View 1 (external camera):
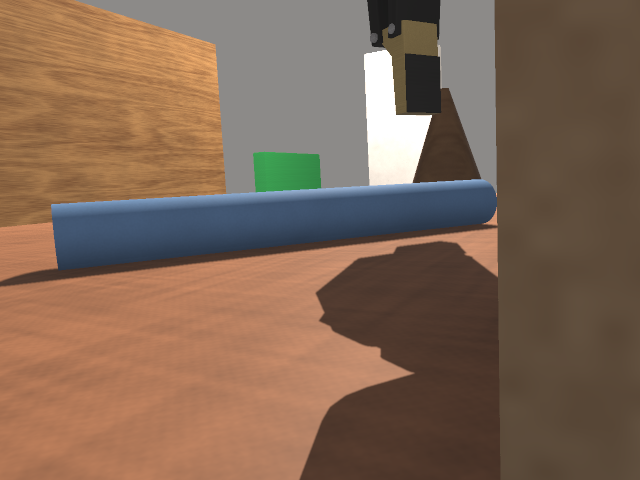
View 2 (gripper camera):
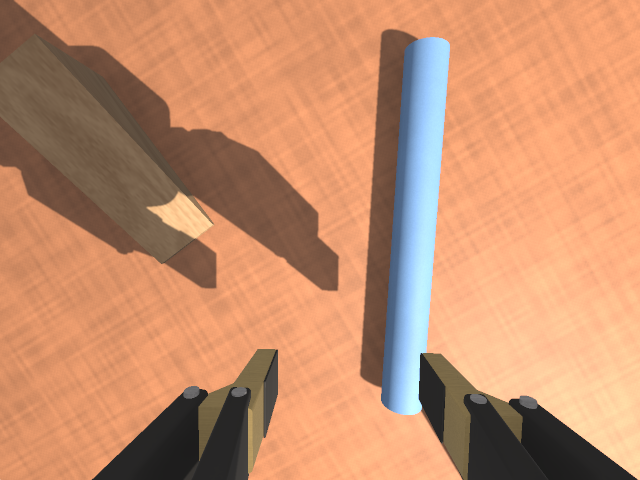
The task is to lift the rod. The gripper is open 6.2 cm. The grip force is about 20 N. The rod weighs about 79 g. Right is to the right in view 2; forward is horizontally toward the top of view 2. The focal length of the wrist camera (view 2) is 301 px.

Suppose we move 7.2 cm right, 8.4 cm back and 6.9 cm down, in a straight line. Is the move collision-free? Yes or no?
No

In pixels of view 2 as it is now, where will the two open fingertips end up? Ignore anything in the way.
[401, 442] and [493, 445]

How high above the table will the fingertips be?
-1.2 cm
